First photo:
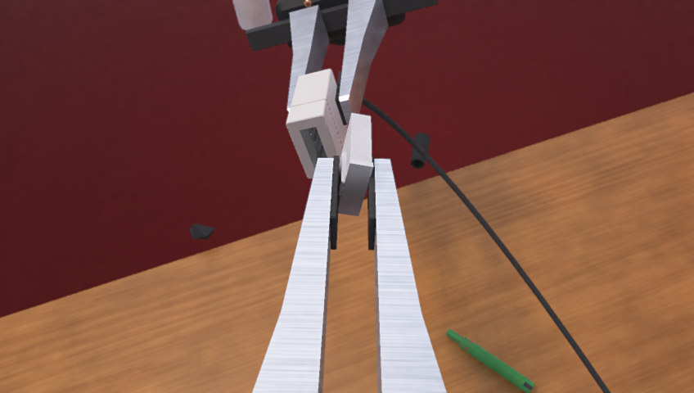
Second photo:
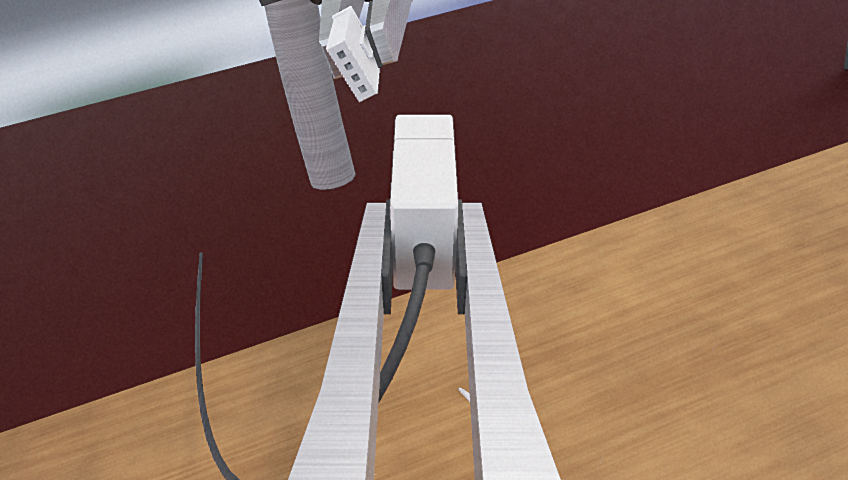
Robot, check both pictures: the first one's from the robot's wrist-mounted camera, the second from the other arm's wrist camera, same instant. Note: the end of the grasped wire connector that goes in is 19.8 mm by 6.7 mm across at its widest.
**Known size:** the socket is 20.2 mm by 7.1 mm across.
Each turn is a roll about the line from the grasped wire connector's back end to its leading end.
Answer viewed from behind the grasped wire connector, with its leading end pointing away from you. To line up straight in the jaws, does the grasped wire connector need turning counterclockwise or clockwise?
Counterclockwise

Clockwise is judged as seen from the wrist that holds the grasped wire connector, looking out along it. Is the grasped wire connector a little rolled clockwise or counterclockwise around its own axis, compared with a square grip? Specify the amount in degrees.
11 degrees clockwise

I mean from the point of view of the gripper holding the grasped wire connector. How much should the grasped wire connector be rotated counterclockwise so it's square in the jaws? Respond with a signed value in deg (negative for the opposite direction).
11

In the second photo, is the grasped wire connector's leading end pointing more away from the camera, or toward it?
Toward
